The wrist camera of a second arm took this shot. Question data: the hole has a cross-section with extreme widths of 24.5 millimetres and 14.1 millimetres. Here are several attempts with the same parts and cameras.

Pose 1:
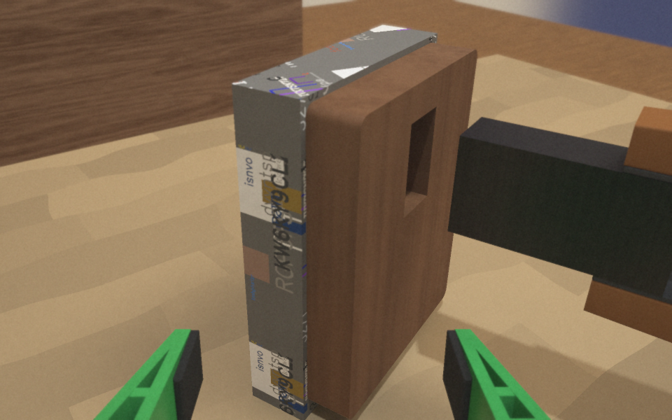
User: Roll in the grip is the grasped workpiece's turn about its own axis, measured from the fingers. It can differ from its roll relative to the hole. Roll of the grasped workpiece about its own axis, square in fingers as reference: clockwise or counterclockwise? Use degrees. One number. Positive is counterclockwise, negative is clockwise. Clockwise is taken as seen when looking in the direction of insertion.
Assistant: 0.0
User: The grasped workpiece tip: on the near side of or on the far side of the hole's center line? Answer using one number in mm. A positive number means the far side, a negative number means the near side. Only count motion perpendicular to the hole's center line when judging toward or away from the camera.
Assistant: 0
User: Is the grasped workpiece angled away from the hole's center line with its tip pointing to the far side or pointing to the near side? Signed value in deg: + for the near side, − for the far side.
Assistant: 0.0
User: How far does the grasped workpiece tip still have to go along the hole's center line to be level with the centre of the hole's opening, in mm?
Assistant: 11 mm

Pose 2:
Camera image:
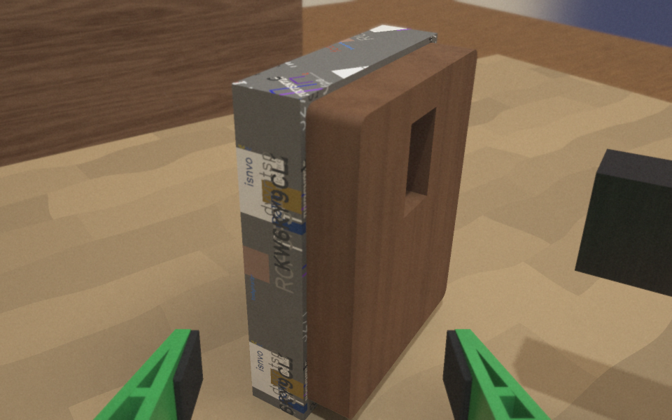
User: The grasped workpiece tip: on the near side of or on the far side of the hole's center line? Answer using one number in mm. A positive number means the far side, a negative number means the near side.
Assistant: 5
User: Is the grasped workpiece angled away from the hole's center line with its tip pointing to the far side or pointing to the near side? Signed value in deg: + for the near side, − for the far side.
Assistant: 0.6
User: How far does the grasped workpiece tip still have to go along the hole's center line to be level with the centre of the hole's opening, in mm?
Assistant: 40 mm

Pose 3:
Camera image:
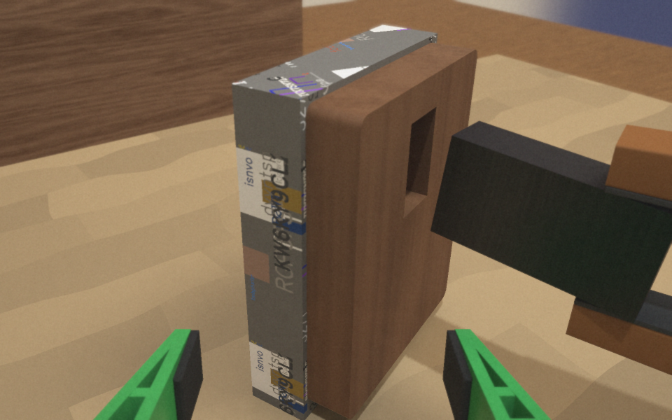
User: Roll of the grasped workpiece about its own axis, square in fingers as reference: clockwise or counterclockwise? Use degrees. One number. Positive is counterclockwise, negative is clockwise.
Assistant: -3.0
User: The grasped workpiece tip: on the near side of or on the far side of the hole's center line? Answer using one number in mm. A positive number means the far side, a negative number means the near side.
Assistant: -2
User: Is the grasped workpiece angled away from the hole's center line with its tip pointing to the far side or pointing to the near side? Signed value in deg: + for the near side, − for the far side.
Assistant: -3.0
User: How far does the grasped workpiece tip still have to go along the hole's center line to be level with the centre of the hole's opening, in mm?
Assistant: 10 mm

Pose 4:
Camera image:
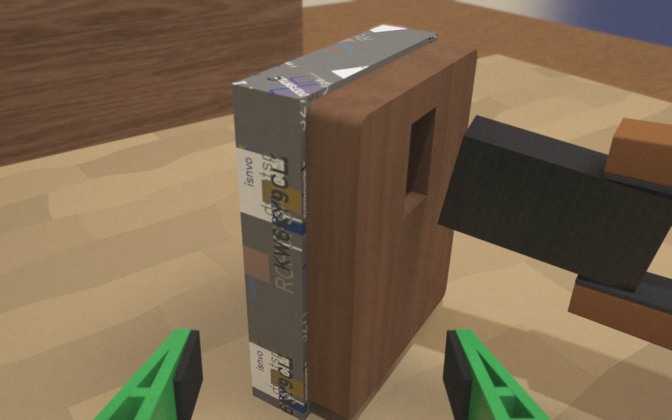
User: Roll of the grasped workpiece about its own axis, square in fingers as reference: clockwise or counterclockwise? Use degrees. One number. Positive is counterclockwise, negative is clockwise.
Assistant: 0.6
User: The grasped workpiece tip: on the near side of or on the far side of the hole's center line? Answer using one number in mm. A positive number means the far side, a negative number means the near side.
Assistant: 3
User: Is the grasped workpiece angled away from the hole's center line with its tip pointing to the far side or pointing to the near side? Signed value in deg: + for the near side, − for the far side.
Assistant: 11.3
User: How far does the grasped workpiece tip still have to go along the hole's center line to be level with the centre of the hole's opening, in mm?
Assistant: 8 mm
